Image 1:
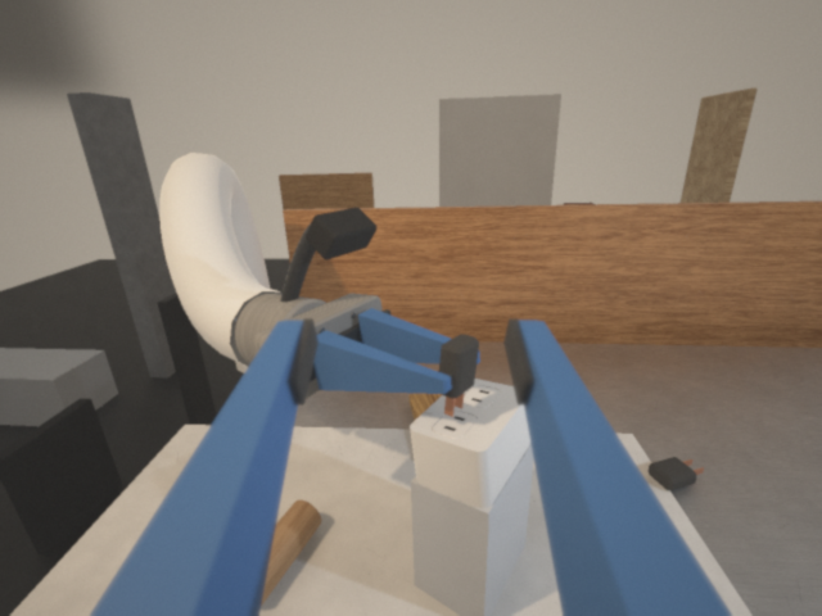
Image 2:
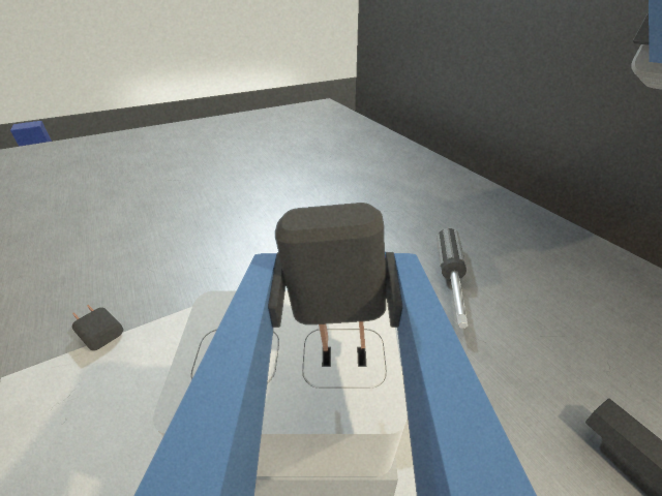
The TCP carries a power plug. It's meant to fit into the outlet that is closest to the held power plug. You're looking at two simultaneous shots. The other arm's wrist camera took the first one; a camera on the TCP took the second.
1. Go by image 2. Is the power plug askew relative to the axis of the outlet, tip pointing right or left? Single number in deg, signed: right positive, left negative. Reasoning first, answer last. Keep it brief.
Tip at (344, 342)
50 mm back along its center line: (328, 217)
If it were straight, that would be at (347, 232)
The difference has a component of 20.6 px left
At about 3.88 px/mm, that's 20.6 / 3.88 = 5.3 mm
Its back end leans asin(5.3 / 50) = 6° that way, so its tip points right
Final answer: 6
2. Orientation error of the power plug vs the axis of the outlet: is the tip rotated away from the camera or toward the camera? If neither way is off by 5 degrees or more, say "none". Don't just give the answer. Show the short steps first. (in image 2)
If it were straight, the power plug would be seen about 32° from end-on
It's seen about 40° from end-on
Its back end leans 40 - 32 = 8° away from the camera, so its tip points toward the camera
Final answer: toward
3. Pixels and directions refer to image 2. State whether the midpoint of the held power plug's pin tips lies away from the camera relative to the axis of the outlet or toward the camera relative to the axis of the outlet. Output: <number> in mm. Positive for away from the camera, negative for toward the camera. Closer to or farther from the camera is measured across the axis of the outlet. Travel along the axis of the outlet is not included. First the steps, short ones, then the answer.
Image 2: tip at (344, 342), outlet at (344, 356)
Image 1: tip at (453, 411), outlet at (454, 423)
Let g be the gap along the axis, d the offset away from image 2's camera, and s the offset to the right in image 2
s ≈ -0.1 mm
In image 2 it looks 4.5 mm out along the axis: 0.5 g + 0.86 d = 4.5
In image 1 it looks 7.9 mm out along the axis: 0.83 g - 0.32 d - 0.46 s = 7.9
Solving: g = 9.4 mm, d = -0.2 mm
Final answer: -0.2
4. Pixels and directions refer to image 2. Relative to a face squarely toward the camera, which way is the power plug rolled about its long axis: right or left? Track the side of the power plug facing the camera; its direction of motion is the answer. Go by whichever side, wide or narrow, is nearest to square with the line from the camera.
left
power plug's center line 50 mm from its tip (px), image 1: (460, 341)
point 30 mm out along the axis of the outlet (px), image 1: (451, 383)
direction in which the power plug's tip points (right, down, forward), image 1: [-0.06, 0.95, 0.31]
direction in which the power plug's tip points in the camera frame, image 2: [0.10, 0.82, 0.56]
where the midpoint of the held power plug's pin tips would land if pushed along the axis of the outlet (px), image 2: (343, 357)
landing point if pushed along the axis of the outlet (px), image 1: (454, 423)
